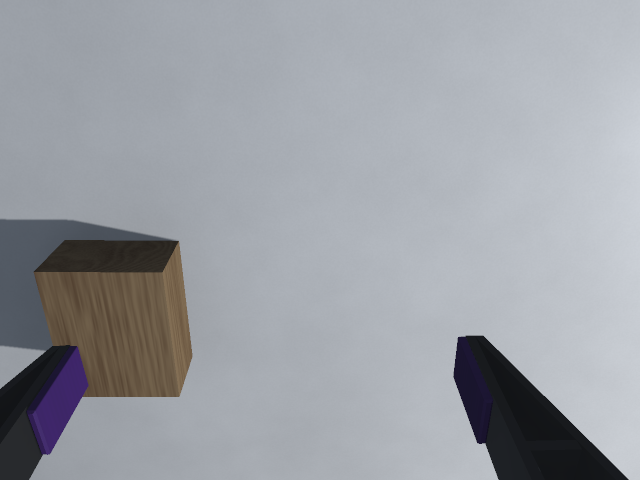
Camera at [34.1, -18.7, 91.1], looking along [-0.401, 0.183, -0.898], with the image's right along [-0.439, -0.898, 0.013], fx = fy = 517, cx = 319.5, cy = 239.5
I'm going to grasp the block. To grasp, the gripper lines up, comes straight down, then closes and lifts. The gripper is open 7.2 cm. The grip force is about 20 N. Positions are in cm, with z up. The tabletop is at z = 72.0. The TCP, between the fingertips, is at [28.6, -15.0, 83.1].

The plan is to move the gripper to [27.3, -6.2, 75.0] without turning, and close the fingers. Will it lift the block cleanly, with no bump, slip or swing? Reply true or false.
false

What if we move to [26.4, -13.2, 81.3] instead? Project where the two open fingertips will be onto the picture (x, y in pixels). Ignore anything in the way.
[109, 405] and [398, 398]

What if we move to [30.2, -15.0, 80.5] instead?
[84, 239] and [402, 231]
